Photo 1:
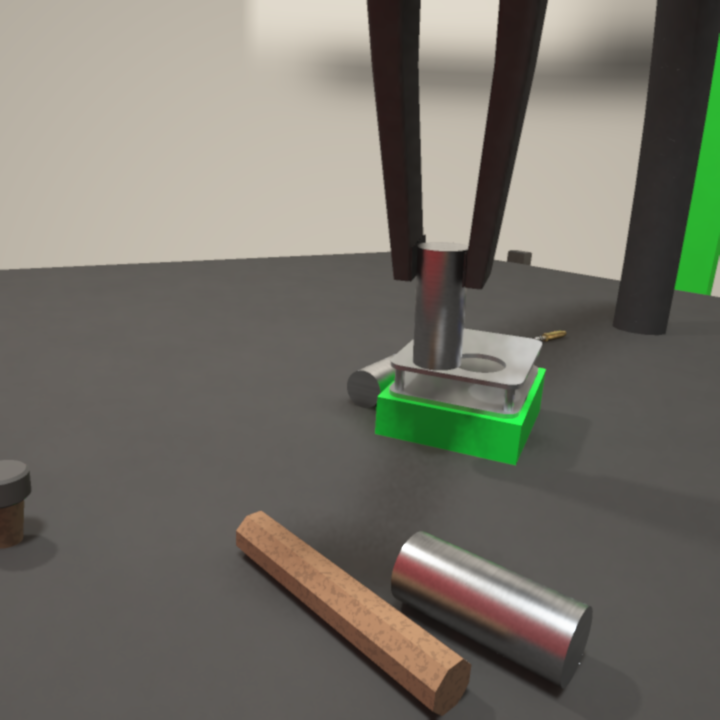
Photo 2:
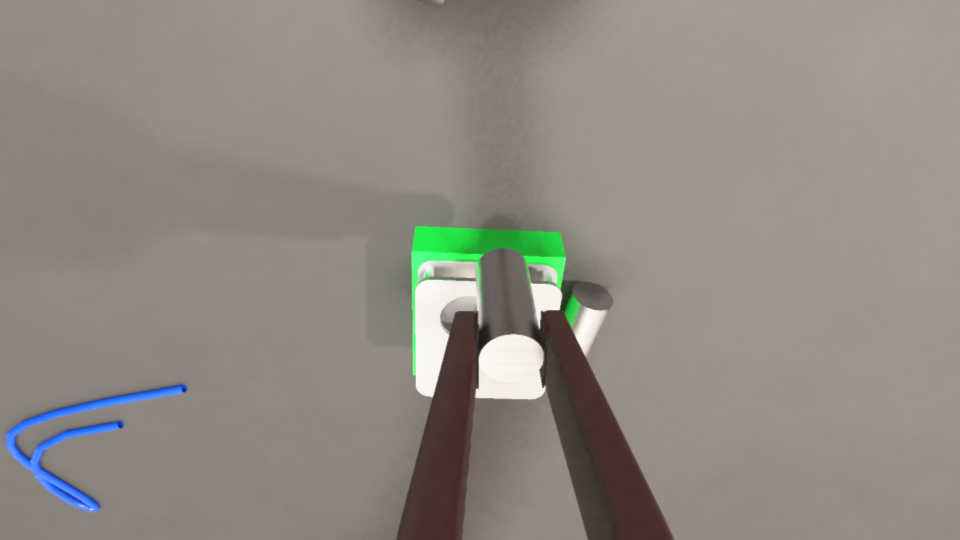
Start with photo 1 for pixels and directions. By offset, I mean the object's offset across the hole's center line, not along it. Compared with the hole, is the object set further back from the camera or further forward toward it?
Further forward

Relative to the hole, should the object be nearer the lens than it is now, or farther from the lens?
Farther

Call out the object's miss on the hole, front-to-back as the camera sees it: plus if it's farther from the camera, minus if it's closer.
-31.9 mm

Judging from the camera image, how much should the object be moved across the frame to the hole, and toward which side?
19.6 mm toward the right

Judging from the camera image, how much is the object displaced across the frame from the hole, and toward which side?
19.6 mm toward the left

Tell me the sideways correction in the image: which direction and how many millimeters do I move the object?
Right, 19.6 mm
